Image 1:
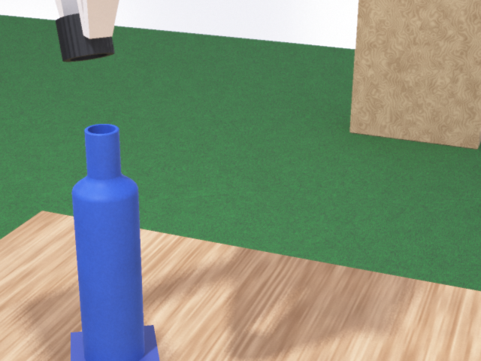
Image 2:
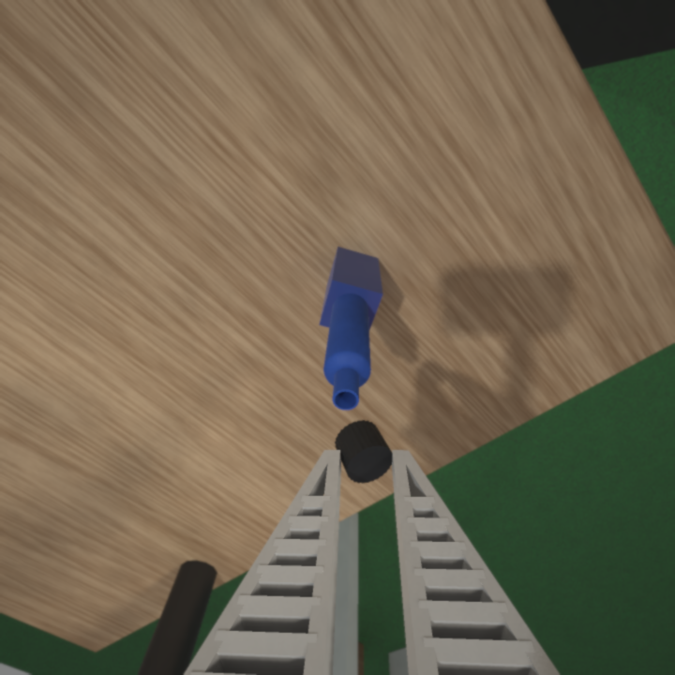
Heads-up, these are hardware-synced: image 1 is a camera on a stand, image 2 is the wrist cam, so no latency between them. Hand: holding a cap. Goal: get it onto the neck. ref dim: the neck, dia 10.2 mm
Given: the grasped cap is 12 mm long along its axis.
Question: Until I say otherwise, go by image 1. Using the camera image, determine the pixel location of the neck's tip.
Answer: [101, 129]

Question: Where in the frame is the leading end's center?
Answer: [88, 57]

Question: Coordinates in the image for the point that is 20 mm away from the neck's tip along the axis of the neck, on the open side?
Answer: [98, 63]

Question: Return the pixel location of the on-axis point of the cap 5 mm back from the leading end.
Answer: [85, 40]

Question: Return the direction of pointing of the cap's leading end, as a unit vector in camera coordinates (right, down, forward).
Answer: [0.16, 0.98, 0.07]

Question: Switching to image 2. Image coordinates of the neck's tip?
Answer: [345, 400]

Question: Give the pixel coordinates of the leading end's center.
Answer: [356, 438]

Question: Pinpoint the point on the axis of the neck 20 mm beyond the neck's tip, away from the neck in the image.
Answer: [343, 438]

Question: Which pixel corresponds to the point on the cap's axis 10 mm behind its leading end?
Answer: [368, 460]

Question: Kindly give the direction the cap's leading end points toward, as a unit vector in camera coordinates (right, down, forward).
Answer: [-0.31, -0.46, 0.83]

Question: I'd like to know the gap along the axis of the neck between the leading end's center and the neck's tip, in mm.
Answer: 21.1 mm

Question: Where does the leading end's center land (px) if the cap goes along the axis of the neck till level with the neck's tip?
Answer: [357, 397]

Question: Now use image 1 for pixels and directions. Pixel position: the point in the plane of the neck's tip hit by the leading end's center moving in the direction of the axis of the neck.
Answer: [93, 125]

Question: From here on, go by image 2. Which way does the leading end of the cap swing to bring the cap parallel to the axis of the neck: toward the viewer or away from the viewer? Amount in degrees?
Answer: toward, 1.3°

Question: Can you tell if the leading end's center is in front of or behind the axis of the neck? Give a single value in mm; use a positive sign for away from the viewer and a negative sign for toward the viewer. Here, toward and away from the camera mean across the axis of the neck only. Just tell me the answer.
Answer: -1.4

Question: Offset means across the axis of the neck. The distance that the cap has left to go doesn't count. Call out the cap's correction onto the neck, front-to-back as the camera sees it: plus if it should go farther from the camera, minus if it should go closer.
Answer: +1.4 mm

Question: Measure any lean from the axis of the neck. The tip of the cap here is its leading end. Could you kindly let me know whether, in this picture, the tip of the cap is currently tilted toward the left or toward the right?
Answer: The tip is tilted toward the left.

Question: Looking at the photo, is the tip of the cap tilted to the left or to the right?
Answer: To the left.

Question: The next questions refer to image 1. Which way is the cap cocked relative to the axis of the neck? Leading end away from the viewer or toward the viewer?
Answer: toward

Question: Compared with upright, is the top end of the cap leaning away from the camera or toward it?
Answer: away
